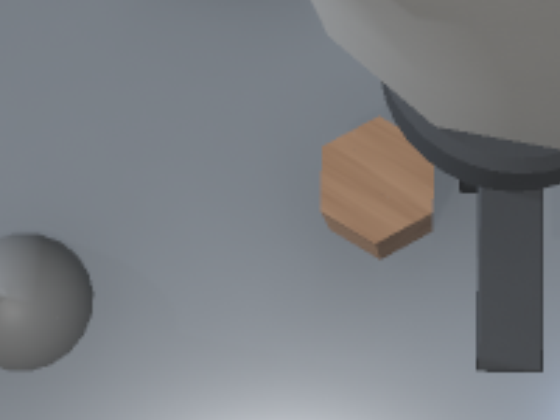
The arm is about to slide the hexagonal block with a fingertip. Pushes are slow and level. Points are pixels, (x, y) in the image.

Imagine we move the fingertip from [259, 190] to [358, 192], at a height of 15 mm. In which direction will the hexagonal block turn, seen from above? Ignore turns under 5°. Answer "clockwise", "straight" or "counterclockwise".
straight
